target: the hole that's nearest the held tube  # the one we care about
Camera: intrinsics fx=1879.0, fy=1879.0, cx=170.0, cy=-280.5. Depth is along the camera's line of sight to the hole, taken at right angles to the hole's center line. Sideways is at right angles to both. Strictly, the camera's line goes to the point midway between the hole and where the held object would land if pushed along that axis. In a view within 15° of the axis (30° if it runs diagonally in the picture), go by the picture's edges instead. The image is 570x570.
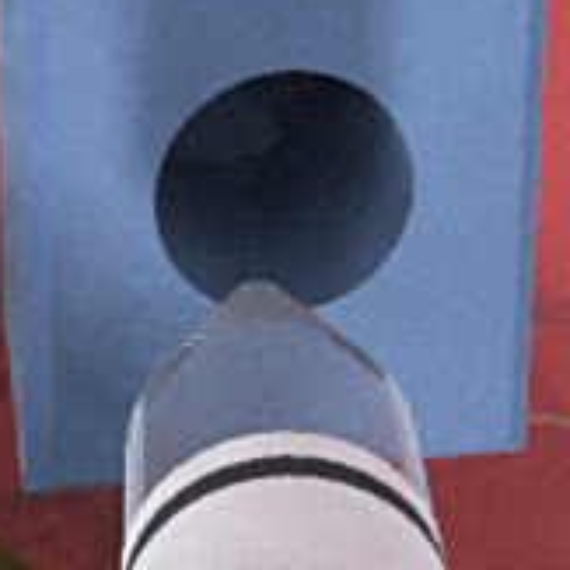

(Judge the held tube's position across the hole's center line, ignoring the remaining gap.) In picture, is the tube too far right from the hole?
No
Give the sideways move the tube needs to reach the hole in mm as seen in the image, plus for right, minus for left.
+4 mm
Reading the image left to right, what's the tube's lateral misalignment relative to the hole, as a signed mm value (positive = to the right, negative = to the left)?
-4 mm
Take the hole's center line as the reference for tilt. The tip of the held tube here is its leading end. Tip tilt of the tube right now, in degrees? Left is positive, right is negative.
-8°
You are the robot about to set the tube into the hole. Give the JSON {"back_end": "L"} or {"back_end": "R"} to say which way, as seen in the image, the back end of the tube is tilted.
{"back_end": "L"}
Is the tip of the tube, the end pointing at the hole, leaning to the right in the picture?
Yes
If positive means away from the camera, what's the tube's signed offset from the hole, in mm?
+5 mm
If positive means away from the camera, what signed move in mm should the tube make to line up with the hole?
-5 mm
